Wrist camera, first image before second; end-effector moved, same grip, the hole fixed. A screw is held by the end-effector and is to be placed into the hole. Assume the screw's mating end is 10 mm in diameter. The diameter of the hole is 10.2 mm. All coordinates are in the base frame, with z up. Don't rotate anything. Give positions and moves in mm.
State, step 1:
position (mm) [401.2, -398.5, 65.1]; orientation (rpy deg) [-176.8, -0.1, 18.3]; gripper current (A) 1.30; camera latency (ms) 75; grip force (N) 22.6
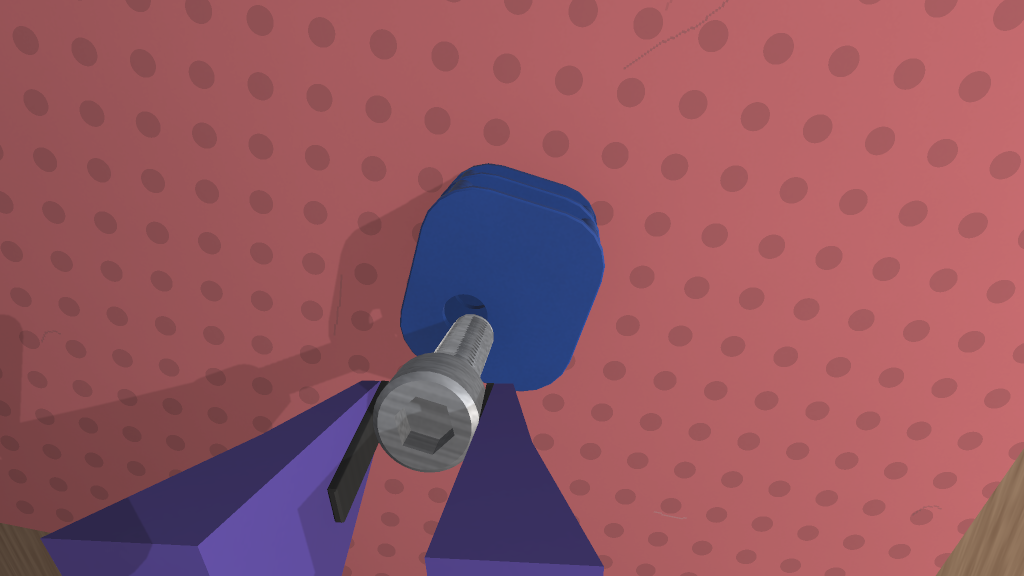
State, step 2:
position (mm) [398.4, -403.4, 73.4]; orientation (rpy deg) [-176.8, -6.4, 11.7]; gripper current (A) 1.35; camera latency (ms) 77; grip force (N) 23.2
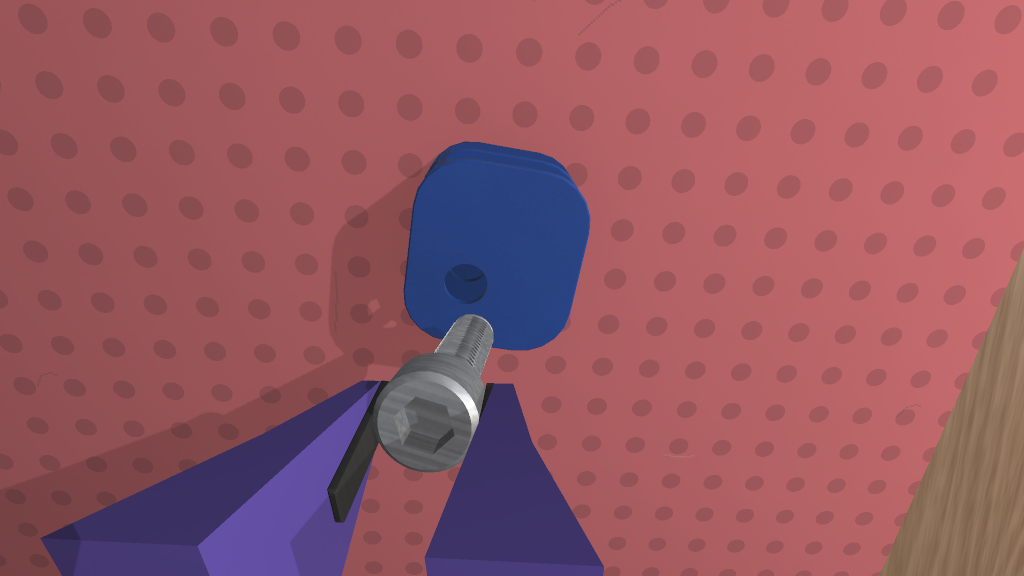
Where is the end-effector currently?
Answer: [398.4, -403.4, 73.4]
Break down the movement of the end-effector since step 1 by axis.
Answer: [-2.8, -4.9, 8.3]
